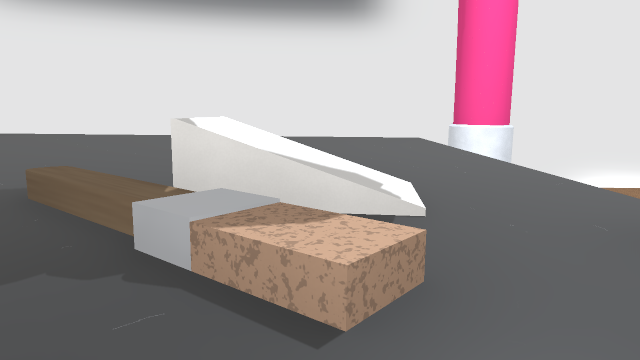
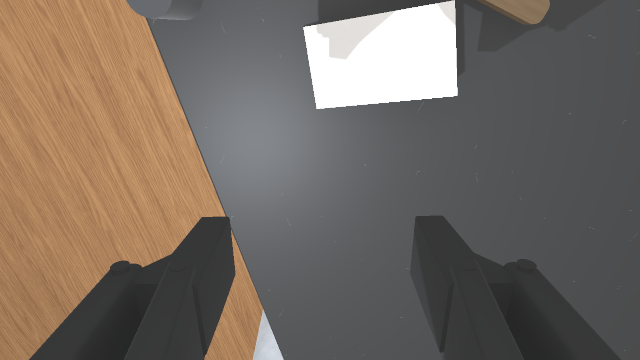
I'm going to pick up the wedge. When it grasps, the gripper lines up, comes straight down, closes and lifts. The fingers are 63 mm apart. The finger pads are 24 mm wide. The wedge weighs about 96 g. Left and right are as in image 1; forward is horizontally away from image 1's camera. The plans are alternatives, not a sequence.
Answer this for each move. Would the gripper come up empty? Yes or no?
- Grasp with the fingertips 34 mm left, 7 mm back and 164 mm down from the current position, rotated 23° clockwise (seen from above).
Yes
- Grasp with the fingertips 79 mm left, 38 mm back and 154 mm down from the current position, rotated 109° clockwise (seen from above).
Yes
